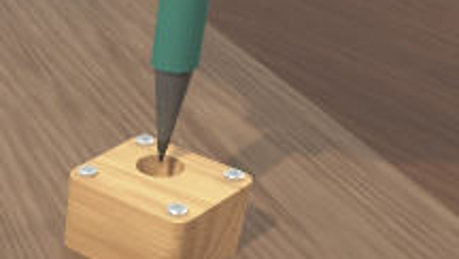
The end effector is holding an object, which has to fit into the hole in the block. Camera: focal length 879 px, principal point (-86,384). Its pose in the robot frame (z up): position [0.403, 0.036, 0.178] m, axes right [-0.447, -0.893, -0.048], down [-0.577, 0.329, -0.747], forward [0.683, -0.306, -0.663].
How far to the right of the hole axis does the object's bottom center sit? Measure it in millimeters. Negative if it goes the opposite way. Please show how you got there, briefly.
Bottom at (160,161), hole at (160,166)
Gap along the axis ≈ 1.6 mm
Pushed straight in, it lands at (159,165)
Its miss has a component of 0.5 px to the left
Scale that way ≈ 3.13 px/mm
Offset = 0.5 / 3.13 = 0.2 mm
Answer: -0.2
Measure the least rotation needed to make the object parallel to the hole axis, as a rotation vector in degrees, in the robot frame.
[0, 0, 0]
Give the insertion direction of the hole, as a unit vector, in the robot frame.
[0.00, 0.00, -1.00]
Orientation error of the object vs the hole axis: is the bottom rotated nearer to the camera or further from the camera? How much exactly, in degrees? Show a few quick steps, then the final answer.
If it were straight, the object would be seen about 63° from end-on
It's seen about 63° from end-on
Its rear end leans 63 - 63 = 0°
Answer: 0 deg
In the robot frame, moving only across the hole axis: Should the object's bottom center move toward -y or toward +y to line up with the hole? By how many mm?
0.0 mm
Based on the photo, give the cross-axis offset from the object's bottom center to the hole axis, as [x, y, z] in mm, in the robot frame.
[-0.3, 0.0, 0.0]
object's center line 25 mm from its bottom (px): (171,87)
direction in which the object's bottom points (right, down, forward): [0.05, 0.75, 0.66]
